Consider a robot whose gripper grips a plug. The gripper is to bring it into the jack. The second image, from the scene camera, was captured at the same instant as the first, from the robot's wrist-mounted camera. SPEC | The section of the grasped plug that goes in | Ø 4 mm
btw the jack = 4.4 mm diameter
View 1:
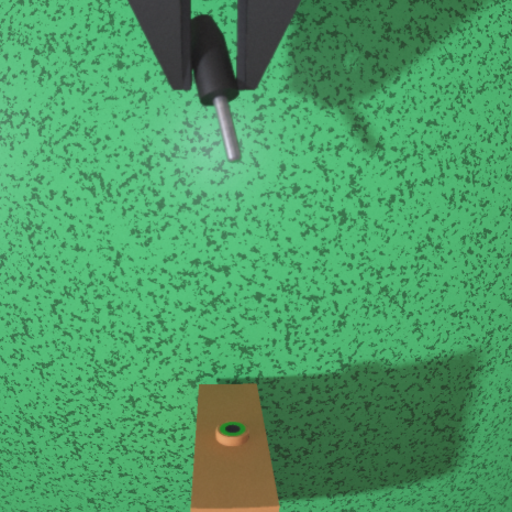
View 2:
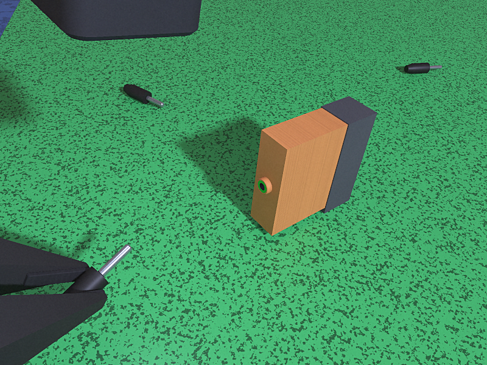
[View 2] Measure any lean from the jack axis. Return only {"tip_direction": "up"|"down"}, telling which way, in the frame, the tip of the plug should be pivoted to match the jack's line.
{"tip_direction": "down"}
